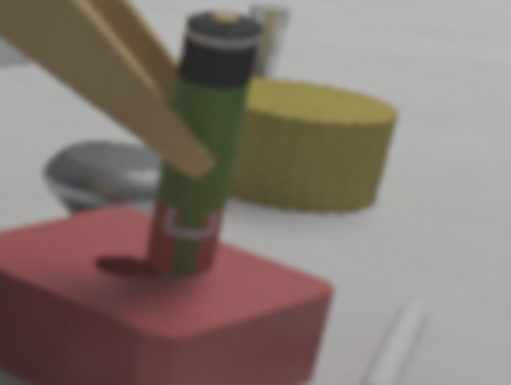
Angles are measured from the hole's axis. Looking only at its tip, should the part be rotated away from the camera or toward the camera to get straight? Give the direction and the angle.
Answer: Toward the camera, 9°
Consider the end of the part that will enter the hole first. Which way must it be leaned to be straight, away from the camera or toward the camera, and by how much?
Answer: Toward the camera, 9°
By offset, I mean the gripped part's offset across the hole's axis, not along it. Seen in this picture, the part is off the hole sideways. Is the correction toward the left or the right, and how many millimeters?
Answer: Toward the left, 10.3 mm
